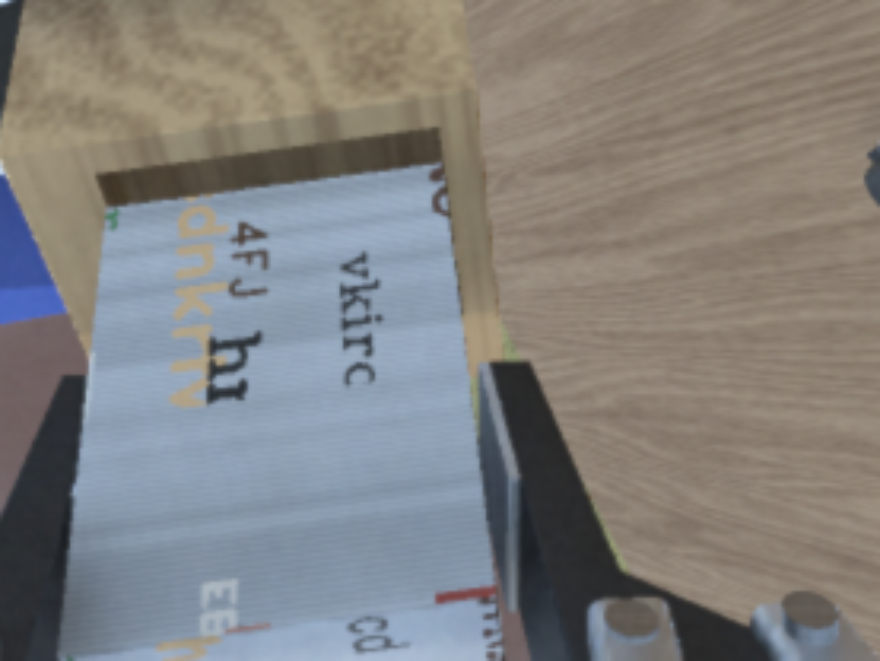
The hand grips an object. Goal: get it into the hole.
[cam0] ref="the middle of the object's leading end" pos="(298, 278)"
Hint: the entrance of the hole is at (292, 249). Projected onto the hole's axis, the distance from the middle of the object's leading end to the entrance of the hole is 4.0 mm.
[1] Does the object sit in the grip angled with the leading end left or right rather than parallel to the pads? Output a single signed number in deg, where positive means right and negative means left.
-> -2
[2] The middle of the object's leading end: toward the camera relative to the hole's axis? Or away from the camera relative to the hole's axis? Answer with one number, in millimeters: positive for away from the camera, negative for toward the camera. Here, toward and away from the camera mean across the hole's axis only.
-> 0.2
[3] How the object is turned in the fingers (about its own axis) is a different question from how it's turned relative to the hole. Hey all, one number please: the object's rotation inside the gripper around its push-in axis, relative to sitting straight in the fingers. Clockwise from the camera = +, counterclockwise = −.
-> -8°
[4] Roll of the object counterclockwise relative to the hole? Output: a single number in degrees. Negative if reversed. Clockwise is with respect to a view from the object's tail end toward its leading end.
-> 0
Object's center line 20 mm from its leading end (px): (302, 440)
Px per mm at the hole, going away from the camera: 4.6
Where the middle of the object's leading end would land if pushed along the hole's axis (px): (297, 249)
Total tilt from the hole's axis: 0°
